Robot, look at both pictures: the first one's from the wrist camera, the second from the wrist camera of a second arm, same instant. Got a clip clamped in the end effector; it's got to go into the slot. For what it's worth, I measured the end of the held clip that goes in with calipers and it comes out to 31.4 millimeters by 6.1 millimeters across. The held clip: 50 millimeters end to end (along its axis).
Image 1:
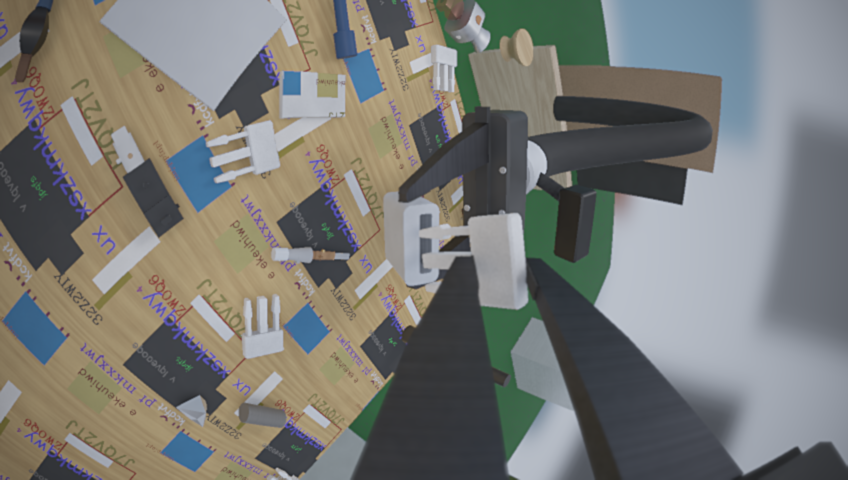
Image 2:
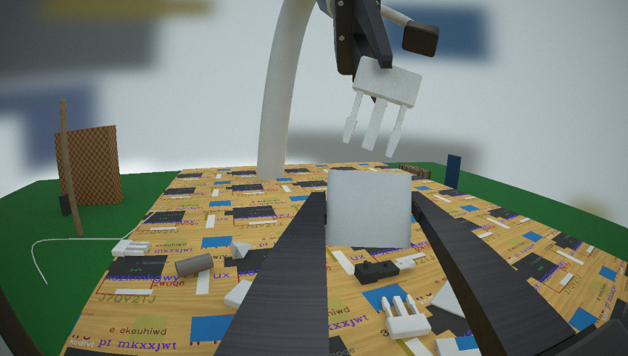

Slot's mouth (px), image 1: x=425, y=244
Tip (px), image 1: x=427, y=260
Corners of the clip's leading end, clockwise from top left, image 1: x=418, y=230, x=428, y=228, x=435, y=288, x=426, y=291
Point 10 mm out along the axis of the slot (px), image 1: x=433, y=250
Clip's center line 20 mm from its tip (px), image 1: x=459, y=260
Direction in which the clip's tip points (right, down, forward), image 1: [-0.70, 0.02, 0.72]
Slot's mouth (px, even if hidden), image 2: x=370, y=175
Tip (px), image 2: x=366, y=149
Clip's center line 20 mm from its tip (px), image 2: x=377, y=115
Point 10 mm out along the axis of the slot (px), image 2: x=370, y=156
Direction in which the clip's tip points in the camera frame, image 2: [-0.29, 0.94, 0.21]
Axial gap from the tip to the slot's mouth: 15.9 mm
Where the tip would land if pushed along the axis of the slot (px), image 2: x=366, y=177
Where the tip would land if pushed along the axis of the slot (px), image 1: x=415, y=248
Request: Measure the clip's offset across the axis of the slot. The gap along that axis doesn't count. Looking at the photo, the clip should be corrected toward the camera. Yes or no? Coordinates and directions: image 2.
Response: Yes
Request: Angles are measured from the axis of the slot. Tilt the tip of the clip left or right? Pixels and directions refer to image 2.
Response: Right
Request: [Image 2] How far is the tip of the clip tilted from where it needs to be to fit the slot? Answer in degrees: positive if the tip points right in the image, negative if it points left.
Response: -18°
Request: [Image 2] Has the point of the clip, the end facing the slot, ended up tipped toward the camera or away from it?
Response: Away from it
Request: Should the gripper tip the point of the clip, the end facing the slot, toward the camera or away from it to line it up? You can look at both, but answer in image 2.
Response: Toward the camera
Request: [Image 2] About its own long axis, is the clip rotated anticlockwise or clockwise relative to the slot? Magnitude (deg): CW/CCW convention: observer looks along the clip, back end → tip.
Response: Clockwise, 2°
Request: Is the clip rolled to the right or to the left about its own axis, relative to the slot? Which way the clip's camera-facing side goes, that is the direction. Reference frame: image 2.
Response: Left
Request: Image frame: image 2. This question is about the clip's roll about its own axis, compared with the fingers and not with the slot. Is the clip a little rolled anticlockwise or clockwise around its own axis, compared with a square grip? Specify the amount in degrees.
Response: Anticlockwise, 12°
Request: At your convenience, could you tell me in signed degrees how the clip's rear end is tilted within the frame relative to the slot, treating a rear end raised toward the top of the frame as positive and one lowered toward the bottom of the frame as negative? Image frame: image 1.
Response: +15°
